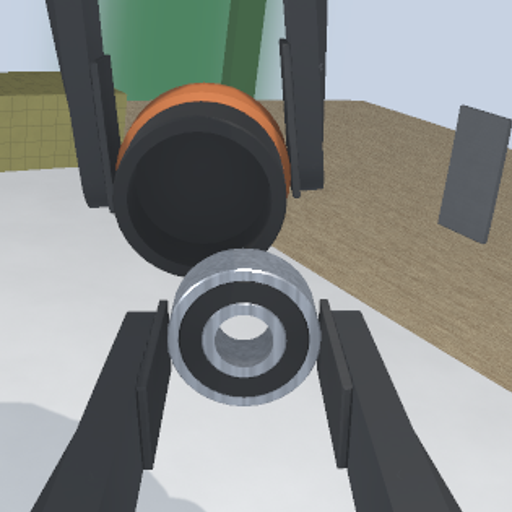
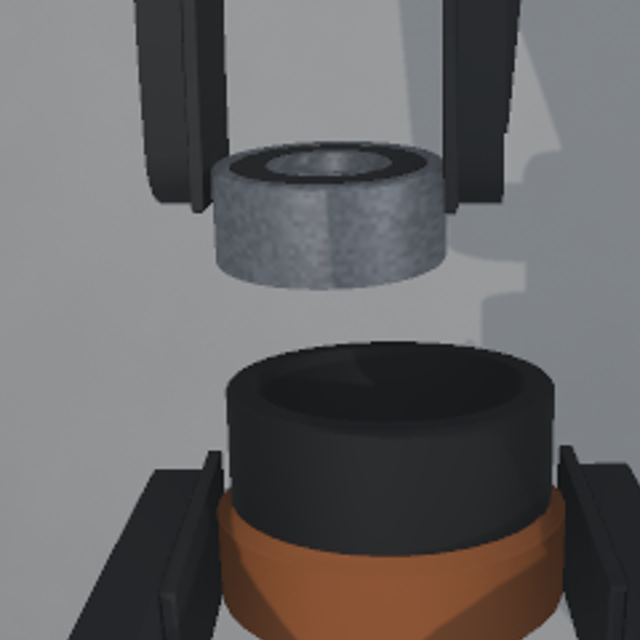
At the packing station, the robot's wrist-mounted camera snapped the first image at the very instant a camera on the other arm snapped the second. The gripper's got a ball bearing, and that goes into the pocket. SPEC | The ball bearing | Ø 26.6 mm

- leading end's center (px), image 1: (243, 315)
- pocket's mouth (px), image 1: (199, 202)
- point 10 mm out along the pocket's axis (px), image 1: (195, 223)
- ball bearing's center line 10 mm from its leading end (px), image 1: (243, 339)
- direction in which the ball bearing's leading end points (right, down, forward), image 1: [-0.03, -0.24, 0.97]
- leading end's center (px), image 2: (330, 254)
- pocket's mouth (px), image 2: (390, 380)
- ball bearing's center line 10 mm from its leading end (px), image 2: (328, 169)
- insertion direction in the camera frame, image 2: [0.00, 0.99, 0.16]
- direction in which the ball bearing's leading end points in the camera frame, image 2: [0.01, 0.96, 0.27]
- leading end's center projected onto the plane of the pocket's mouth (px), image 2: (332, 334)
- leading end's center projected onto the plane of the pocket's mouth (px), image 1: (243, 291)

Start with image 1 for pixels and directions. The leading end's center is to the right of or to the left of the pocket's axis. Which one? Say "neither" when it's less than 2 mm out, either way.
right

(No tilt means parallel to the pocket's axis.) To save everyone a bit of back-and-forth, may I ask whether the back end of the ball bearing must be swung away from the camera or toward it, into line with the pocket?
Away

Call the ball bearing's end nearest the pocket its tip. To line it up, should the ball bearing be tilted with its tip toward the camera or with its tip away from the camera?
Tilt it 6.5° with its tip toward the camera.

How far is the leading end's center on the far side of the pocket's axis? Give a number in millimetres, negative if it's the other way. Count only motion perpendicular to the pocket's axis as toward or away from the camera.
18.4

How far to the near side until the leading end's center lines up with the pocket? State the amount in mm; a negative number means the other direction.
18.4
